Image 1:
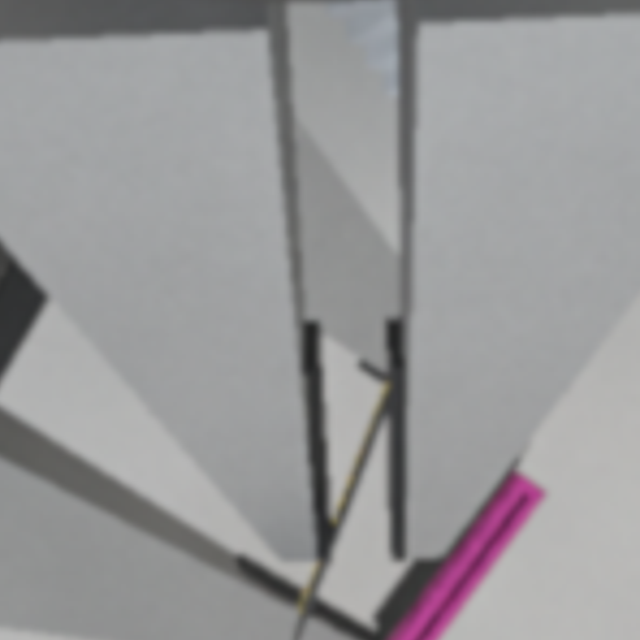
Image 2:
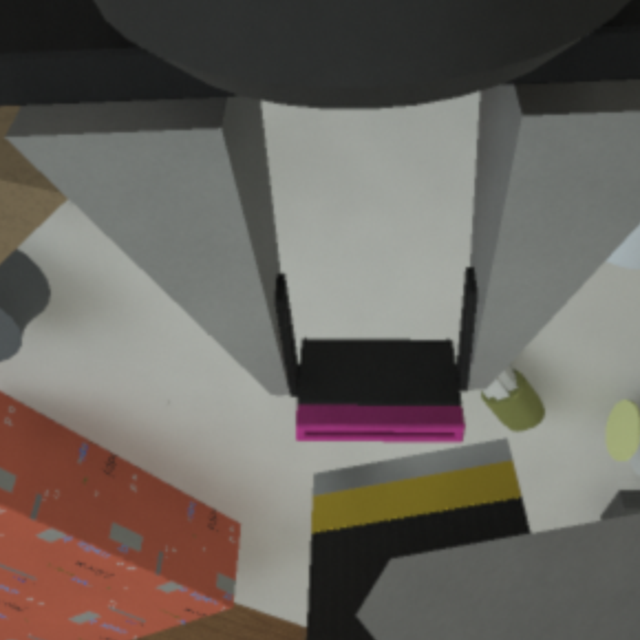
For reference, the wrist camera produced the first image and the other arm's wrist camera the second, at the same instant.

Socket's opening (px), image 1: [467, 576]
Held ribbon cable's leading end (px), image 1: [345, 488]
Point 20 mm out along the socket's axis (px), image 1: [493, 612]
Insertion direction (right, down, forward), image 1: [-0.06, -0.21, 0.98]
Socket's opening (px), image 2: [380, 435]
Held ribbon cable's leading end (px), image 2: [409, 457]
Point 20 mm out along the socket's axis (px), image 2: [383, 531]
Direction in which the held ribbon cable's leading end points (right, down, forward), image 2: [-0.01, -0.63, 0.78]
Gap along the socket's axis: 25 mm
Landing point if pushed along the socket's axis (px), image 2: [400, 332]
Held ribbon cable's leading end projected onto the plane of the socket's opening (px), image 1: [331, 459]
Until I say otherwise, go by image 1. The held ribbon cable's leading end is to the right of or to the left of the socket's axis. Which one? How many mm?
Left, 17 mm
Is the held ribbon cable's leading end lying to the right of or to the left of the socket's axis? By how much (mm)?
Left, 17 mm
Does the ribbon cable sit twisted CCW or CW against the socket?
It sits twisted 14.5° CCW.
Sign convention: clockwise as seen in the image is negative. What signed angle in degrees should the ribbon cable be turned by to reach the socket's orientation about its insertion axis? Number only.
-14.5
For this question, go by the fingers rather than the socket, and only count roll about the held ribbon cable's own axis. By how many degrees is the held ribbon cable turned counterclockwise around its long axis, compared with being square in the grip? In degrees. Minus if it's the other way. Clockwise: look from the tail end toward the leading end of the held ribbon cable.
-23.1
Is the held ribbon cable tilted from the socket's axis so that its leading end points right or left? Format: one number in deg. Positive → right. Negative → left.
4.5
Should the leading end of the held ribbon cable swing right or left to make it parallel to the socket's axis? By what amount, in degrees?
Left, 4.5°
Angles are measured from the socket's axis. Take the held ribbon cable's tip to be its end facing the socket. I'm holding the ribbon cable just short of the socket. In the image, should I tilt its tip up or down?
Up
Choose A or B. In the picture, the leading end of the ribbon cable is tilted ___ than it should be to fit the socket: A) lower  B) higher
A
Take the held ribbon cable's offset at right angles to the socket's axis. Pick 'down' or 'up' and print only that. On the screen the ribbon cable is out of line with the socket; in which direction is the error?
up
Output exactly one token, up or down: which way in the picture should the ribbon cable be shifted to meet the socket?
down
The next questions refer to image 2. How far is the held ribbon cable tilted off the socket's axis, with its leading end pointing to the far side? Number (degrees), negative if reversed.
5.7
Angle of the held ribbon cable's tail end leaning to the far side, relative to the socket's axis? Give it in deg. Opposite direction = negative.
-5.7
